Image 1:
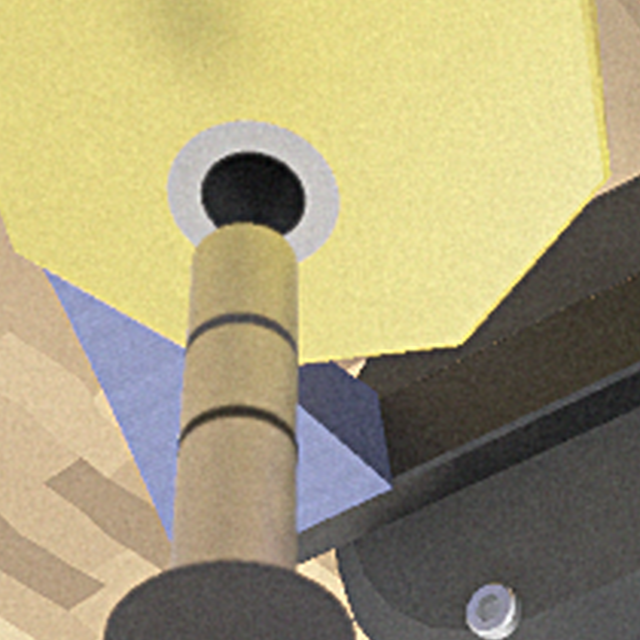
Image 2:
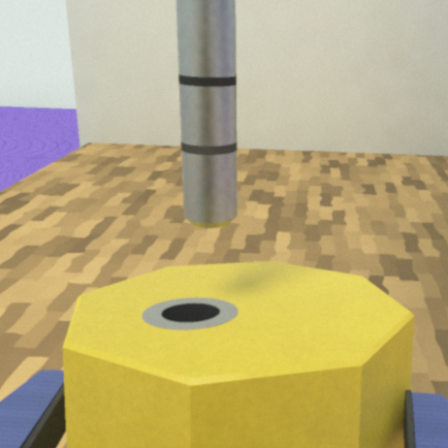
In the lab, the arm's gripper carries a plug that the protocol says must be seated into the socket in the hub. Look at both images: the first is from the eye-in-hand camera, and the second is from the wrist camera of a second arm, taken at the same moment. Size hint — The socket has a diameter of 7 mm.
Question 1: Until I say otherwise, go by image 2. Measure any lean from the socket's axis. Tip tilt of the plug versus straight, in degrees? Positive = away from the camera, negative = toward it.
+8.2°
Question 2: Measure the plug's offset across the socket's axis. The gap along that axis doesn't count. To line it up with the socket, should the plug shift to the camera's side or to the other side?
the camera's side
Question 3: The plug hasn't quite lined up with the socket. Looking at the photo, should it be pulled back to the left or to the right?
It should be pulled back to the left.
